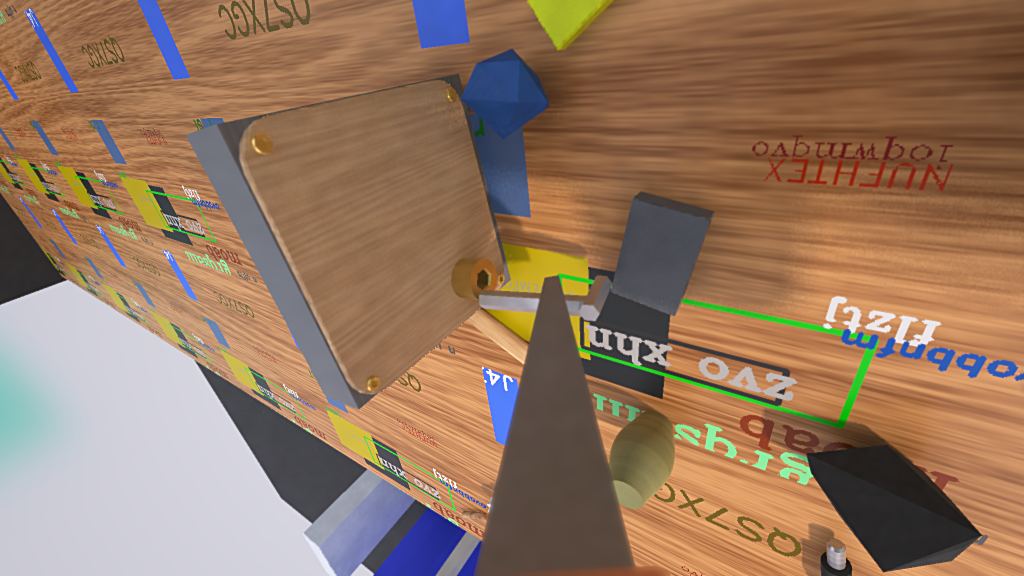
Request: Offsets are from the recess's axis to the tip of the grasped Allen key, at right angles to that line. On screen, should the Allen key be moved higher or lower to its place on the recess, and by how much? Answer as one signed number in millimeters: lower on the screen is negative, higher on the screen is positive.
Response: +6.8 mm

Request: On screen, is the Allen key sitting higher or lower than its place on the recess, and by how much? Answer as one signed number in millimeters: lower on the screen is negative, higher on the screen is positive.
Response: -6.8 mm

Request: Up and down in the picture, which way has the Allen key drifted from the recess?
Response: Down

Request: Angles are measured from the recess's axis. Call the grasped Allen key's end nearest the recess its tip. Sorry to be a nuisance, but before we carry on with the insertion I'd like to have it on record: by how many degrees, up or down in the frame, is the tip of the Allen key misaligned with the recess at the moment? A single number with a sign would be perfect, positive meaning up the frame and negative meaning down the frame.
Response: -2°

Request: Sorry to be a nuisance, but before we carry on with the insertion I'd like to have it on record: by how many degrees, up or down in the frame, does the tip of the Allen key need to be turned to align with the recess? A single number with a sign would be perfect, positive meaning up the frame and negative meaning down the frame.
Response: +2°

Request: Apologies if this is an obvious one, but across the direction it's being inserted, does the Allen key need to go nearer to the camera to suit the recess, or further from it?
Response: further

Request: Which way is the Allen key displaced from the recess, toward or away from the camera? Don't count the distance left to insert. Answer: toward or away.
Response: toward

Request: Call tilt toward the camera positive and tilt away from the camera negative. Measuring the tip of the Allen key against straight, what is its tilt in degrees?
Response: +9°
